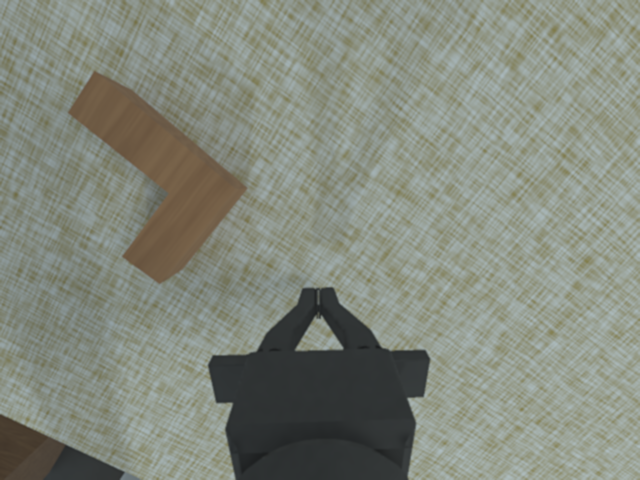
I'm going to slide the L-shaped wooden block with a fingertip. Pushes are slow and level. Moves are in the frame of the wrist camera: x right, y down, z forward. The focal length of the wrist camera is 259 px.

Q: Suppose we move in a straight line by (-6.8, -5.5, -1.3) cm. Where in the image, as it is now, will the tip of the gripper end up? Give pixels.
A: (201, 206)

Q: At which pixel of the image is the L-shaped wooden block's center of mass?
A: (171, 184)

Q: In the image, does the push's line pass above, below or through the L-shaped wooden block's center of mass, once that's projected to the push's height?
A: Through it

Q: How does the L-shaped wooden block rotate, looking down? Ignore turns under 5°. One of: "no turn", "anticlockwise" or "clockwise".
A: no turn

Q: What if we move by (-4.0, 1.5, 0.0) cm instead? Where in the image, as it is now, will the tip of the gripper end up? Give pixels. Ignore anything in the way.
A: (255, 318)

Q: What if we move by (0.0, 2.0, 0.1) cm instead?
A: (318, 325)

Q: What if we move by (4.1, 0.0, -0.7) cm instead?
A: (384, 297)
